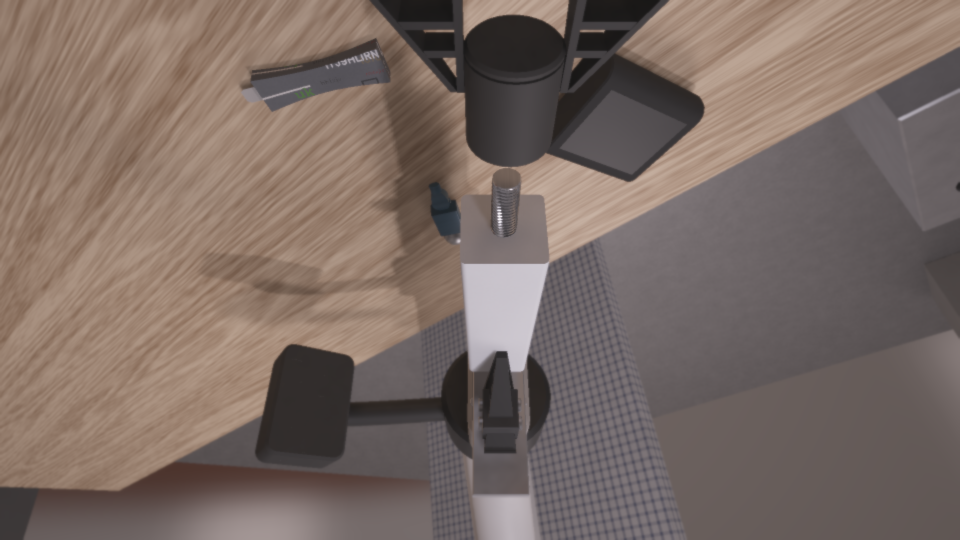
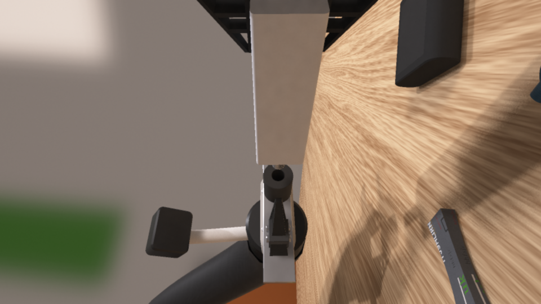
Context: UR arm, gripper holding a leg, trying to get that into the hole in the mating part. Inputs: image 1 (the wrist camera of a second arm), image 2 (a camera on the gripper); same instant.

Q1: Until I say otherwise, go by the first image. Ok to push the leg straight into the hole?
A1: Yes. It's lined up and straight, so guide it straight in.
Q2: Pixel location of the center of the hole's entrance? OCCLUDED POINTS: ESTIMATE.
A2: (508, 137)
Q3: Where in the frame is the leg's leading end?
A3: (506, 178)
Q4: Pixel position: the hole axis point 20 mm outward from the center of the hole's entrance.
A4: (504, 192)
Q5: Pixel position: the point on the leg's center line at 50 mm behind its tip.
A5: (500, 276)
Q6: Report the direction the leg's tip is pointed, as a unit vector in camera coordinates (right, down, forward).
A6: [0.00, -0.53, -0.85]
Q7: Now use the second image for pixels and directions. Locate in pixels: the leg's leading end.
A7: (278, 164)
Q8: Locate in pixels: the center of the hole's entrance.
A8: (278, 175)
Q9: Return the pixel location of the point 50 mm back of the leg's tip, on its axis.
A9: (281, 112)
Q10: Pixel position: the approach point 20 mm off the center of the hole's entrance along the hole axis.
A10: (278, 160)
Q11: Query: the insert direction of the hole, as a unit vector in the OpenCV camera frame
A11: [0.01, 0.54, 0.84]
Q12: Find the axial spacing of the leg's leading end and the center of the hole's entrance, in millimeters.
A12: 14.2 mm
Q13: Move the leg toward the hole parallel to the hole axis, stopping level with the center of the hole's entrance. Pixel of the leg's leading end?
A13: (277, 174)
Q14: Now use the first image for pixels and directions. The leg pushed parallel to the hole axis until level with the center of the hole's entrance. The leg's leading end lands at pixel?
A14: (509, 137)
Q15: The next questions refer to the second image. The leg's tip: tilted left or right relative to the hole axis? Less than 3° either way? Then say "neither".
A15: neither
